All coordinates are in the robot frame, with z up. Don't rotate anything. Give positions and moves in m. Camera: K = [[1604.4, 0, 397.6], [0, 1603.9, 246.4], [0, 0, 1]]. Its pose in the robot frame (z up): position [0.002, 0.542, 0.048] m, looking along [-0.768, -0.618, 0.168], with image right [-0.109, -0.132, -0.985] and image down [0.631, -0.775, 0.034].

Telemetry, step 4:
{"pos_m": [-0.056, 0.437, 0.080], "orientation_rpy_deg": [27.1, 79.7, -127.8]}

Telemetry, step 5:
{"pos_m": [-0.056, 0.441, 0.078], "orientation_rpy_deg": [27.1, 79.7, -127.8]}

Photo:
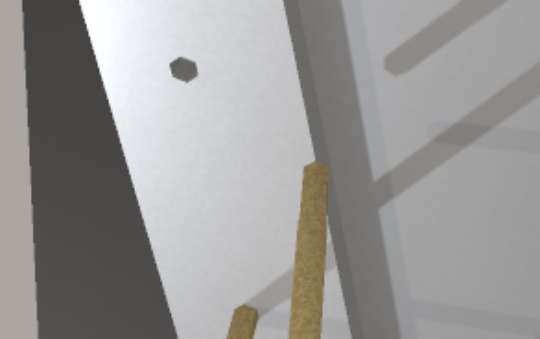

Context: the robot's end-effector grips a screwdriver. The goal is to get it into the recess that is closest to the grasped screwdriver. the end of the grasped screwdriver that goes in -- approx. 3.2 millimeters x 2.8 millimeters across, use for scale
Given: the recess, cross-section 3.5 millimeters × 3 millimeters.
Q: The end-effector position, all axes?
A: [-0.056, 0.441, 0.078]

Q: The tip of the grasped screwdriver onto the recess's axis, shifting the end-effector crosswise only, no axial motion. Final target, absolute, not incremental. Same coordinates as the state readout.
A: [-0.056, 0.453, 0.092]
